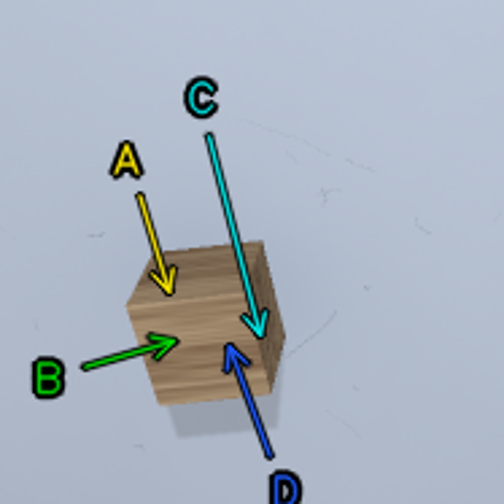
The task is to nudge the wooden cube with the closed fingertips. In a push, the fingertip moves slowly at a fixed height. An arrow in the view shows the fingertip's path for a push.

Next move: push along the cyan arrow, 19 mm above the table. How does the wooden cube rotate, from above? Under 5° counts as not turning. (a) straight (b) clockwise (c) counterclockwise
b
